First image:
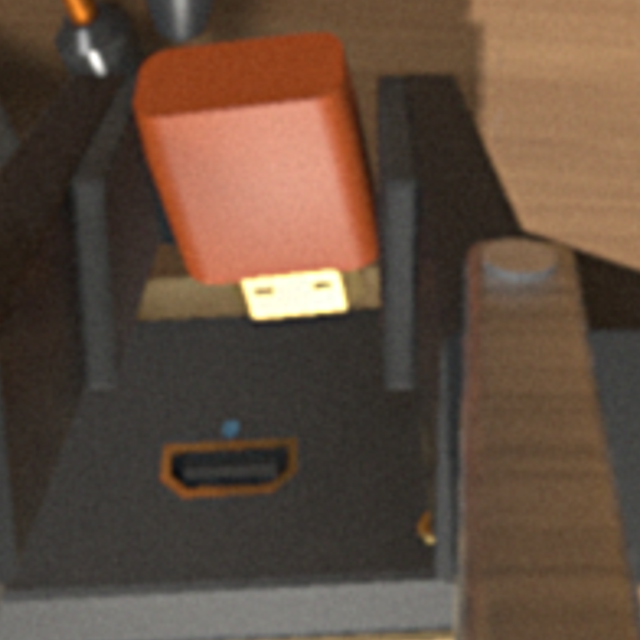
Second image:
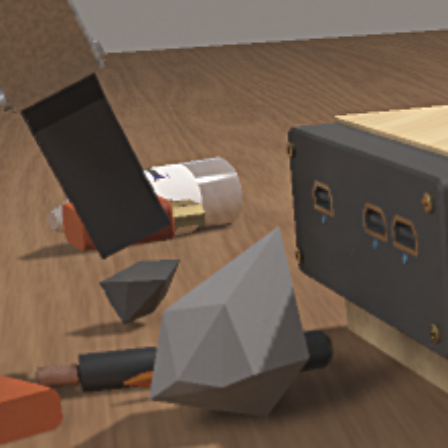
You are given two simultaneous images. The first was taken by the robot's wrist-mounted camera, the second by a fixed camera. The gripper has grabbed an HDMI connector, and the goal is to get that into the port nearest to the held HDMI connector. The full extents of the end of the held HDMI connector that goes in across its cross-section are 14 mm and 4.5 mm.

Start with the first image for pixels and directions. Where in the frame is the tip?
(300, 297)
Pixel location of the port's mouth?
(229, 468)
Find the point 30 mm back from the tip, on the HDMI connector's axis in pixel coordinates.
(244, 92)
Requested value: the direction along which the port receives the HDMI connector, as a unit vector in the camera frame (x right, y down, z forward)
[0.06, 0.77, 0.63]
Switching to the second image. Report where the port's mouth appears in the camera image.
(322, 197)
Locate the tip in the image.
(196, 210)
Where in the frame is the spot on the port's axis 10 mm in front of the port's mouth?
(284, 202)
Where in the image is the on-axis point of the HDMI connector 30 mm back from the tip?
(81, 225)
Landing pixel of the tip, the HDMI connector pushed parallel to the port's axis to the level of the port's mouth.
(310, 198)
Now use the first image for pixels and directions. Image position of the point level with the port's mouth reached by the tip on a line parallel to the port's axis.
(321, 452)
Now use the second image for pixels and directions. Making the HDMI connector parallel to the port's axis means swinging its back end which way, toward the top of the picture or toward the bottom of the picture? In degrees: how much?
up, 1°
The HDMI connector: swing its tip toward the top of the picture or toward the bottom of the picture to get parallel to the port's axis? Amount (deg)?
down, 1°
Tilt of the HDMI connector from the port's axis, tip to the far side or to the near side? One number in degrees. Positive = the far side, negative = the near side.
5
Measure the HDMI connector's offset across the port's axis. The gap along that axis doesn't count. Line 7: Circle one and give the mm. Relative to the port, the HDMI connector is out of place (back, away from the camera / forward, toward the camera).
Back, away from the camera, 11.5 mm
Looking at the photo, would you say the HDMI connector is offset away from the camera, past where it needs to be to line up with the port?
Yes
